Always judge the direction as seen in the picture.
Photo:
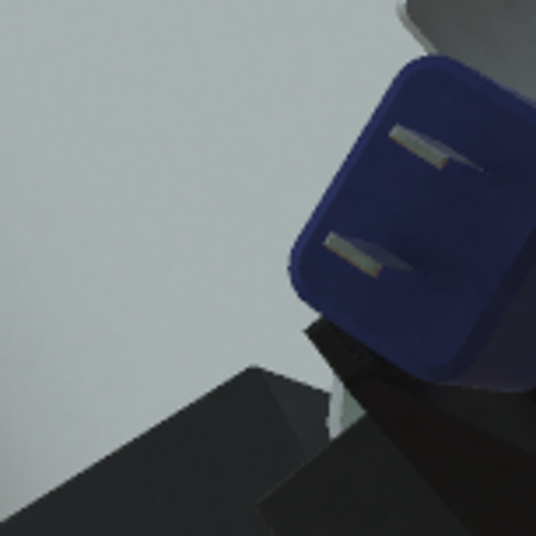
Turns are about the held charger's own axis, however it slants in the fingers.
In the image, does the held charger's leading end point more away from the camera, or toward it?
toward
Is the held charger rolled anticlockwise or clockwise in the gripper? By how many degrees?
19 deg anticlockwise
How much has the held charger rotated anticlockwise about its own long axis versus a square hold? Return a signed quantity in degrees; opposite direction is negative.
19
